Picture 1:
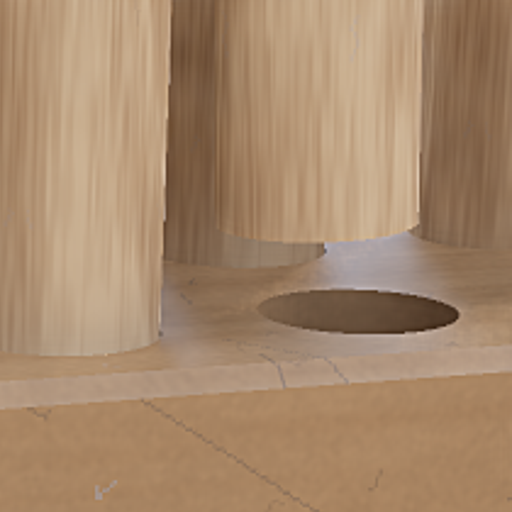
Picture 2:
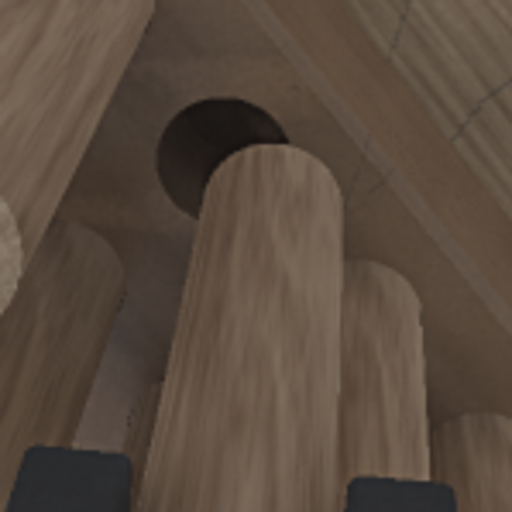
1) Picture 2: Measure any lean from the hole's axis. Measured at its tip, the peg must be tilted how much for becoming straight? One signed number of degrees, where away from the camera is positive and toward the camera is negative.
+2°

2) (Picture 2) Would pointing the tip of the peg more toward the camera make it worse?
Yes

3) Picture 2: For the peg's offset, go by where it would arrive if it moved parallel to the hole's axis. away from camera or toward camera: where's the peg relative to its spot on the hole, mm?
away from camera, 0.9 mm

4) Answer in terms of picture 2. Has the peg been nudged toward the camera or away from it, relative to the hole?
Away from it

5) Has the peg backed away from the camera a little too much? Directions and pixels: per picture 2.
Yes

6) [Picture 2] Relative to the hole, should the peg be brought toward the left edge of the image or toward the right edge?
It should be brought toward the left edge.

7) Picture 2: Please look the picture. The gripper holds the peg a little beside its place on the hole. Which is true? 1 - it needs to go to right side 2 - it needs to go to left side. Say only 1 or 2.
2
